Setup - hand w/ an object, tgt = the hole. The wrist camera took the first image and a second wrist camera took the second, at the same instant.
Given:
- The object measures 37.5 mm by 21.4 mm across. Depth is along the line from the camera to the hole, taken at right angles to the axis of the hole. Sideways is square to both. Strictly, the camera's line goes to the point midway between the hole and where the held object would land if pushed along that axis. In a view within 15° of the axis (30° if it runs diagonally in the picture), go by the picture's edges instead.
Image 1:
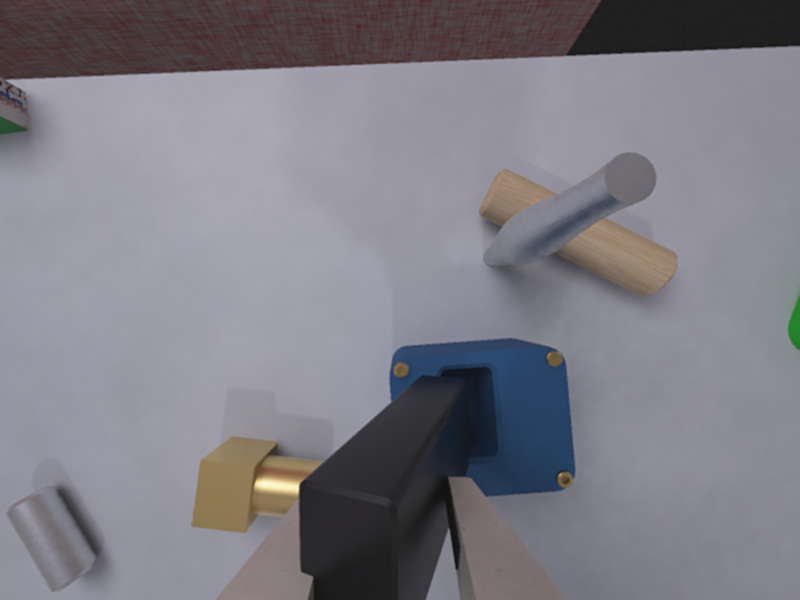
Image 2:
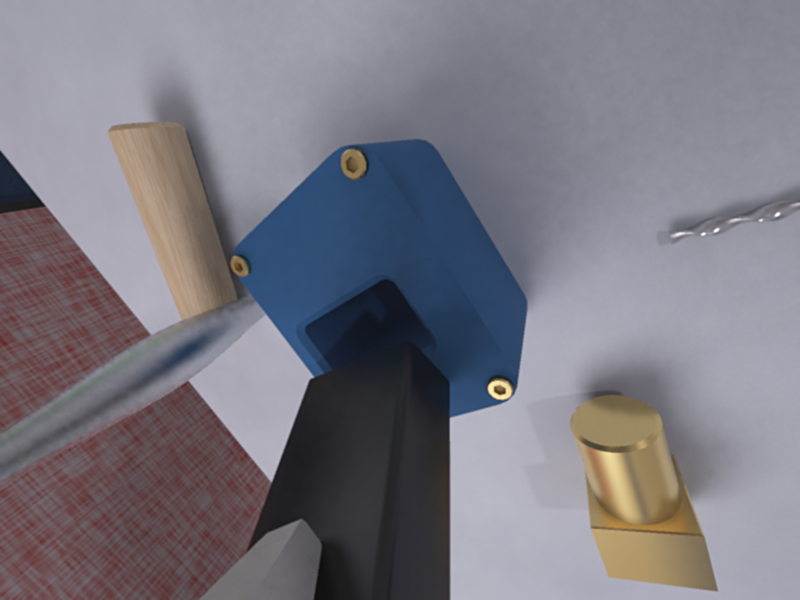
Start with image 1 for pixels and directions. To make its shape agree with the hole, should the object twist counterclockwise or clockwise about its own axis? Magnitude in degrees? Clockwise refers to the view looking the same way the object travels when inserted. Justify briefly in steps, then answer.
Across its leading end, its midline runs from (421, 417) to (467, 423)
Matched to the hole, that would run from (421, 419) to (467, 421)
So it's rolled about 5° clockwise
Answer: counterclockwise, 5°

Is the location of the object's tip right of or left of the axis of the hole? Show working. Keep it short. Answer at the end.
Leading end at (443, 420), hole at (470, 414)
Gap along the axis ≈ 4.9 mm
Pushed straight in, it lands at (442, 417)
Its miss has a component of 26.1 px left
Scale that way ≈ 2.32 px/mm
Offset = 26.1 / 2.32 = 11.3 mm
Answer: left

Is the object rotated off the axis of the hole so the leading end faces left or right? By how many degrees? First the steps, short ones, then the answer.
Leading end at (443, 420)
50 mm back along its center line: (403, 487)
If it were straight, that would be at (466, 478)
The difference has a component of 61.5 px left
At about 3.6 px/mm, that's 61.5 / 3.6 = 17.1 mm
Its rear end leans asin(17.1 / 50) = 20° that way, so its leading end points right
Answer: right, 20°
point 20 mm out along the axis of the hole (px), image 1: (481, 429)
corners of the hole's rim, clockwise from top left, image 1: (440, 370), (492, 366), (500, 457), (447, 461)
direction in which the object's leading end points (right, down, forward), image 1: [0.34, -0.05, 0.94]
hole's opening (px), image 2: (360, 338)
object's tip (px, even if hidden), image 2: (377, 380)
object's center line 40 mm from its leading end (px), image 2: (346, 543)
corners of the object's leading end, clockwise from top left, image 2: (310, 379), (409, 339), (448, 381), (352, 411)
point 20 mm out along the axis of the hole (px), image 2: (323, 379)
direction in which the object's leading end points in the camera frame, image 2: [0.11, -0.65, 0.75]
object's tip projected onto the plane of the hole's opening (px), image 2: (384, 370)

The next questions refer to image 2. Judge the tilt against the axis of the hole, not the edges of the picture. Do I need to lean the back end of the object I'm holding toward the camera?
Yes.

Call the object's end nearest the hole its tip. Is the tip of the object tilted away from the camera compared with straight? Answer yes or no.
no

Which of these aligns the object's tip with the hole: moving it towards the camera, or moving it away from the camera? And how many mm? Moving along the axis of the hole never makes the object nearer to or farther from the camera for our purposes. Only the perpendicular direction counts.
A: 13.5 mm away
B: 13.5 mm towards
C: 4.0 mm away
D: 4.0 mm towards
D
